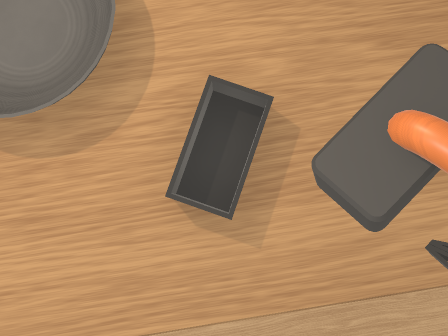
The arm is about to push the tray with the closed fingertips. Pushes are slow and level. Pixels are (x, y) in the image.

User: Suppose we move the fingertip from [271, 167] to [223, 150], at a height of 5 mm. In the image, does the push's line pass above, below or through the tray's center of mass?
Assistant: Through it

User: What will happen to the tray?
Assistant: It slides along with almost no turn.
